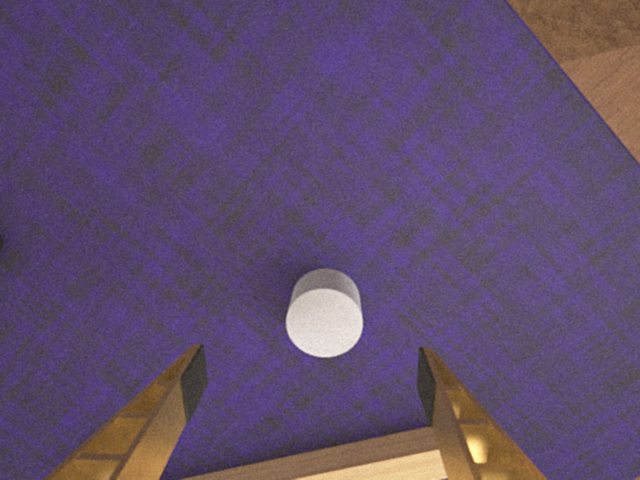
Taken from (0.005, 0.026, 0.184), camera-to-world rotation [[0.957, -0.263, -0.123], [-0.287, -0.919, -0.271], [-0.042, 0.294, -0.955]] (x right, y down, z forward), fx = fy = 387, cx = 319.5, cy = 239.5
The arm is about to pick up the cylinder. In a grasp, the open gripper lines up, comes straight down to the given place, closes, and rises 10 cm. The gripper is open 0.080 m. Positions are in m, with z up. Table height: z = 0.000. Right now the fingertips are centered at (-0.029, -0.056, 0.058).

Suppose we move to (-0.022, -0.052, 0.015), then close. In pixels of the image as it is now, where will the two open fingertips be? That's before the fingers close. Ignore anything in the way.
(244, 299) and (410, 300)

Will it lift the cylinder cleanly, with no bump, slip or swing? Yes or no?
Yes

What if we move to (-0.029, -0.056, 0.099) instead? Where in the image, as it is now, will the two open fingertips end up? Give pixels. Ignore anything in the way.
(160, 450) and (447, 457)

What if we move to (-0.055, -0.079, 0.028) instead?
(193, 377) and (360, 380)
